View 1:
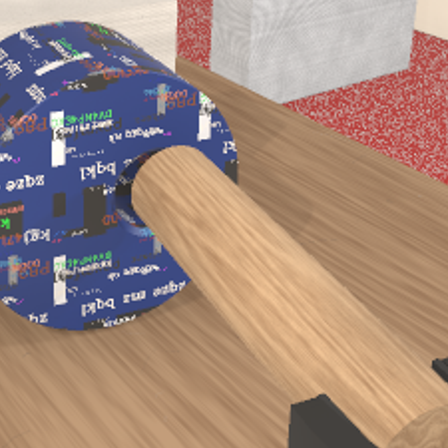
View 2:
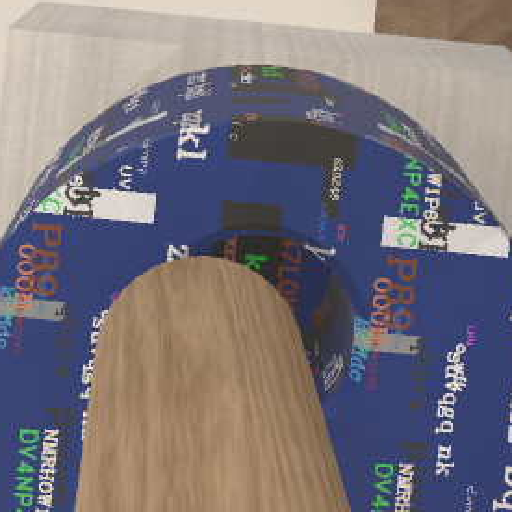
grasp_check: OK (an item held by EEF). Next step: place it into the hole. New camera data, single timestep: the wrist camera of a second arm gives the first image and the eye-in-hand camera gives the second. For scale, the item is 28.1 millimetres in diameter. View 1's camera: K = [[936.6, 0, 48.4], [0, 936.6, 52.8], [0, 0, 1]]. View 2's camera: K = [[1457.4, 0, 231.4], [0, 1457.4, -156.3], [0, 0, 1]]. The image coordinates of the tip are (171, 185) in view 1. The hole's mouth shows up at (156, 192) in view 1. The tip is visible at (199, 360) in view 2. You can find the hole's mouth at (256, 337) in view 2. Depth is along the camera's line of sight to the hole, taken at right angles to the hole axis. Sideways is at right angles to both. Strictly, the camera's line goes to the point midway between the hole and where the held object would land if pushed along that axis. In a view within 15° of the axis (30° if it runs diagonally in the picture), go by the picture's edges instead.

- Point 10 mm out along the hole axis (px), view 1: (170, 206)
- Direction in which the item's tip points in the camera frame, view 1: [-0.34, -0.36, 0.87]
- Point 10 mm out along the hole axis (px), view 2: (257, 362)
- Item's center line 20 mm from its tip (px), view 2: (203, 419)
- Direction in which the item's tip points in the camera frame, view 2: [-0.05, 0.00, 1.00]
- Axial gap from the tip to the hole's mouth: 11.0 mm
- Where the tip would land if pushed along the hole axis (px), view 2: (200, 332)
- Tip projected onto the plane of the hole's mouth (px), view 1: (156, 170)
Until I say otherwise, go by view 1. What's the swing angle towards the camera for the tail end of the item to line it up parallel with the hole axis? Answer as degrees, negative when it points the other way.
2
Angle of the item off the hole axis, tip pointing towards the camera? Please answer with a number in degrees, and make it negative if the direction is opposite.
2
